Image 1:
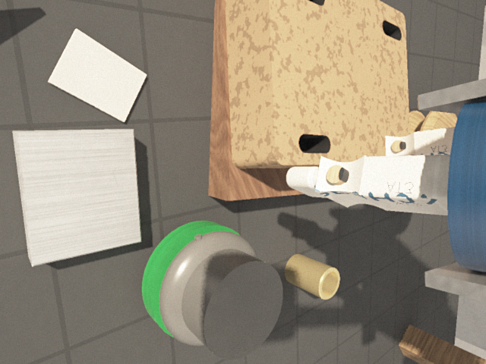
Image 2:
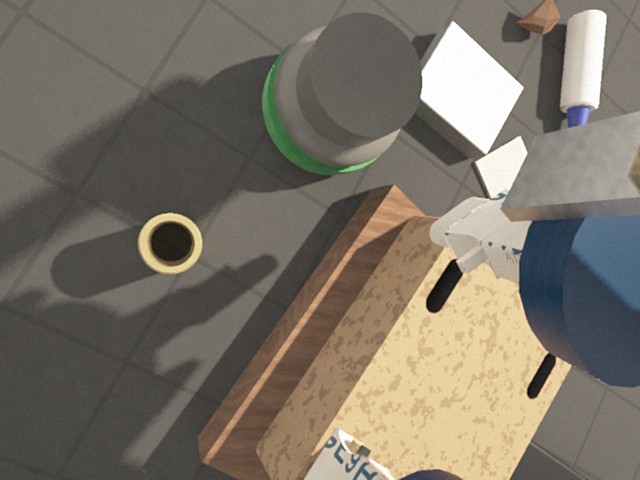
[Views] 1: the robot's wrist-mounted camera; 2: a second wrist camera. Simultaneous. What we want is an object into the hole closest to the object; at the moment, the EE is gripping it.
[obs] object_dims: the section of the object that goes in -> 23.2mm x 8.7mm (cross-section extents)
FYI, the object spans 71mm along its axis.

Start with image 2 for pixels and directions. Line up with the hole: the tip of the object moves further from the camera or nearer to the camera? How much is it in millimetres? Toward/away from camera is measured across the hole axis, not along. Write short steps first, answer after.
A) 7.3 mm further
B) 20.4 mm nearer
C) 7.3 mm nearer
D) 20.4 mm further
Image 2: tip at [454, 220], hole at [445, 285]
Image 1: tip at [301, 182], hole at [315, 144]
Let g be the gap along the axis, d the offset away from image 2's camera, and s the offset downward in image 2
s ≈ -24.1 mm
In image 2 it looks -2.8 mm out along the axis: 0.68 g + 0.73 d + 0.08 s = -2.8
In image 1 it looks -7.6 mm out along the axis: 0.77 g - 0.22 d + 0.59 s = -7.6
Solving: g = 6.5 mm, d = -7.3 mm
Answer: A
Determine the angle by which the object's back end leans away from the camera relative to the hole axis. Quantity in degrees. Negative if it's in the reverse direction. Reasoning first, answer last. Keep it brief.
If it were straight, the object would be seen about 42° from end-on
It's seen about 36° from end-on
Its back end leans 42 - 36 = 6° nearer to the camera, so its tip points further from the camera
Answer: -6
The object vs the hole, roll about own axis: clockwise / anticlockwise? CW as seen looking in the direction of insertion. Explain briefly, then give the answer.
Across its tip, its midline runs from [450, 210] to [459, 230]
Matched to the hole, that would run from [447, 213] to [461, 227]
So it's rolled about 18° clockwise
Answer: Clockwise
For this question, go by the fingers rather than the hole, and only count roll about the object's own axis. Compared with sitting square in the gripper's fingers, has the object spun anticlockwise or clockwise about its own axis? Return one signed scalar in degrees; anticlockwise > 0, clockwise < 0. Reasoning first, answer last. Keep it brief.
Across its tip, its midline runs from [450, 210] to [459, 230]
Square in the fingers, that would run from [447, 213] to [461, 227]
So it's rolled about 18° clockwise
Answer: -18
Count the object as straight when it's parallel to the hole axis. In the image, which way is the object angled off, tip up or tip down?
Tip up
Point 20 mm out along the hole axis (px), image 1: [352, 138]
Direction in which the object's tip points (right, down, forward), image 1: [-0.71, -0.03, 0.70]
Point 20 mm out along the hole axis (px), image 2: [485, 297]
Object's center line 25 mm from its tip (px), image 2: [504, 231]
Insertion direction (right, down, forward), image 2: [-0.42, -0.10, 0.90]
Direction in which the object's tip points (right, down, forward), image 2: [-0.31, -0.17, 0.94]
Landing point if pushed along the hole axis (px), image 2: [442, 219]
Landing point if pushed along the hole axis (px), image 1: [290, 182]
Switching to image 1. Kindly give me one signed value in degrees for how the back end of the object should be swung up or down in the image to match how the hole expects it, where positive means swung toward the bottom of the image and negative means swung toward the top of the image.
-3°
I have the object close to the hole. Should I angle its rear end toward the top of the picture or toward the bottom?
Top
